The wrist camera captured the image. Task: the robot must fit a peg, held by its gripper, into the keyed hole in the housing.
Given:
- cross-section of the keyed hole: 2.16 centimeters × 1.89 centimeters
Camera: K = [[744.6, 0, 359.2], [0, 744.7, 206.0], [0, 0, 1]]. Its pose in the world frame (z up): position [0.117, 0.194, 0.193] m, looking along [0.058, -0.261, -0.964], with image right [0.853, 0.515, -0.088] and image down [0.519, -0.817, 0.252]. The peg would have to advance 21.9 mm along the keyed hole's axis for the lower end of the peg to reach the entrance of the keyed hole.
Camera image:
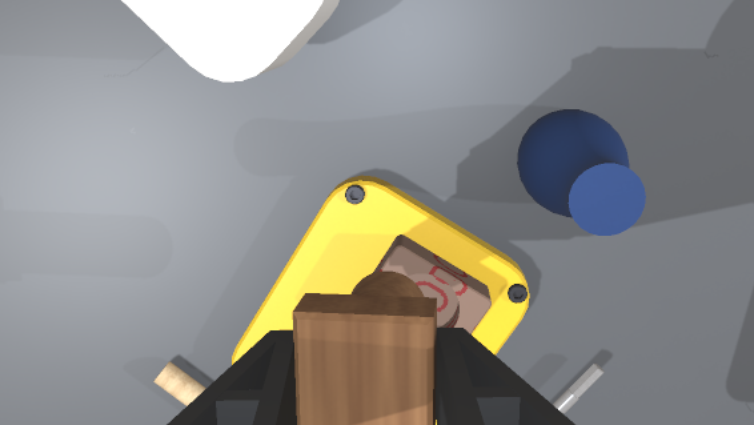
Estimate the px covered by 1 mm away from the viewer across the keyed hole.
3.7
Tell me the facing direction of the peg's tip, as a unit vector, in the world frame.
[0.08, -0.01, -1.00]
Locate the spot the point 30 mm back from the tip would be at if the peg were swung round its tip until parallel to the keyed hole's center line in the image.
(378, 371)
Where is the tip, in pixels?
(387, 308)
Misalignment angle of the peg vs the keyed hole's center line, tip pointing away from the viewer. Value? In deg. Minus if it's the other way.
2
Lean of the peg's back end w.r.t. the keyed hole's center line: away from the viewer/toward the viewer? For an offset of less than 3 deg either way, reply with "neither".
neither
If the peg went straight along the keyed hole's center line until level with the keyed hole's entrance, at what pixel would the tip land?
(392, 274)
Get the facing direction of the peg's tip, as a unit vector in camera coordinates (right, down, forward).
[0.15, -0.21, 0.97]
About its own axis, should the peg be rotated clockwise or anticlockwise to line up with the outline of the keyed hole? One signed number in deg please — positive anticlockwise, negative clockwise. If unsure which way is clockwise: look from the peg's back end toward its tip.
-32
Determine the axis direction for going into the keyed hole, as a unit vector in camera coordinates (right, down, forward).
[0.09, -0.25, 0.96]
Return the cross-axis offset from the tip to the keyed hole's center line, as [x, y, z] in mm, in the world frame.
[11.1, -3.7, 0.0]
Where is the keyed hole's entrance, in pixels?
(421, 309)
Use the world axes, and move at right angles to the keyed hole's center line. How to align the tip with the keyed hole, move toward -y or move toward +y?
-y
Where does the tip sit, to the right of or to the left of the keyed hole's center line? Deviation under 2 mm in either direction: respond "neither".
Left
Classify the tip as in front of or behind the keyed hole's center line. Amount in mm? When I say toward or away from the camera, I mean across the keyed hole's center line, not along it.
In front, 8.5 mm
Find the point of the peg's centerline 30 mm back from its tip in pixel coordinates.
(368, 364)
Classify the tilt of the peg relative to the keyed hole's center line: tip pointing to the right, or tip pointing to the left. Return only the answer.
Right
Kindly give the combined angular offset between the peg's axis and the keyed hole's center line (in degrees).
4 deg
